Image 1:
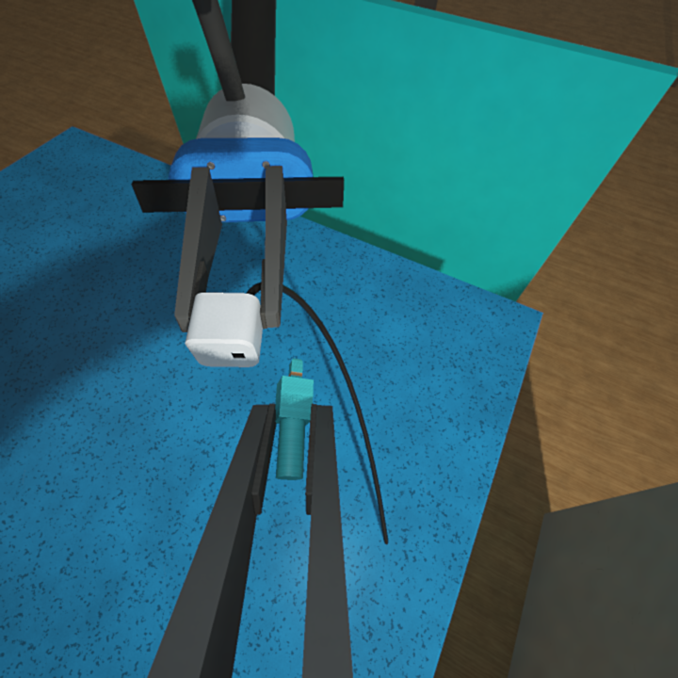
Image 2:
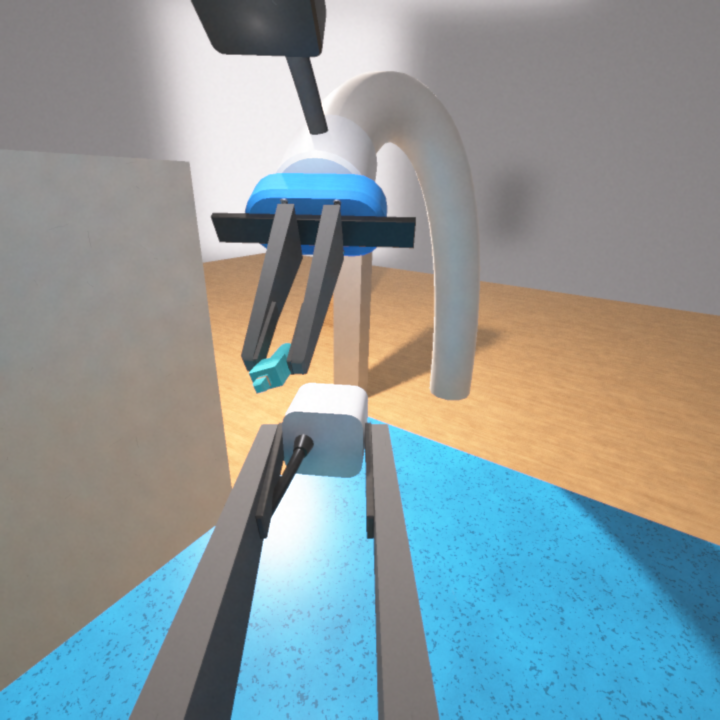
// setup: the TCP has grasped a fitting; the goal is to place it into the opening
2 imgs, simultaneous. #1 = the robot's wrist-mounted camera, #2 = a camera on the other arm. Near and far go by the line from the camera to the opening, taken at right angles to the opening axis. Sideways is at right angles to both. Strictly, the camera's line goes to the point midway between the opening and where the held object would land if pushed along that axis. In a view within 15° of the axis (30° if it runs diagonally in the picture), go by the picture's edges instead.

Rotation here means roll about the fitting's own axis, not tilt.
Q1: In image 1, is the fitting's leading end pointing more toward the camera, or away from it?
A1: away

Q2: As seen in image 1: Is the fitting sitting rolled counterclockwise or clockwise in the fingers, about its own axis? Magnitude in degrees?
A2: clockwise, 18.9°
